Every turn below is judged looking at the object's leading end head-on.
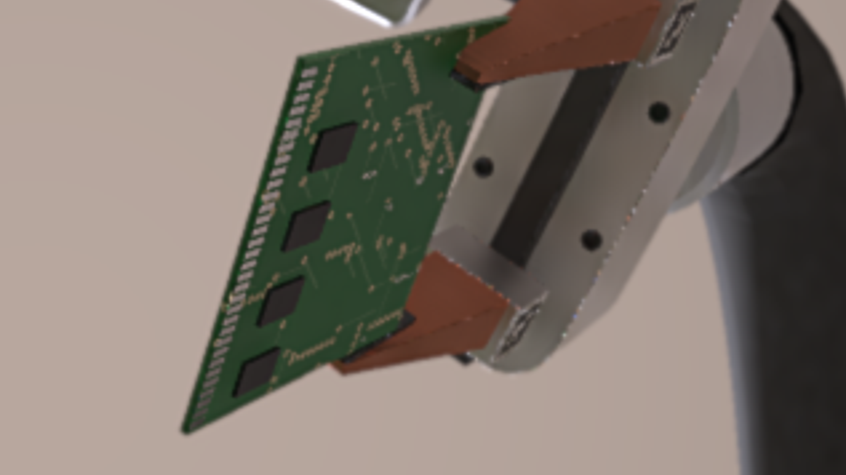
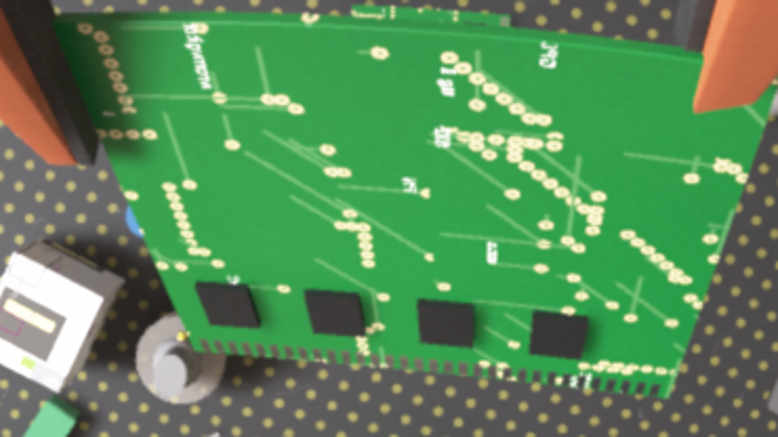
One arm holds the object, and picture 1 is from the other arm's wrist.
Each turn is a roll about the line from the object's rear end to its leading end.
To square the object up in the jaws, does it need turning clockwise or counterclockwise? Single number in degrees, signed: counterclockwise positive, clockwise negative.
-5
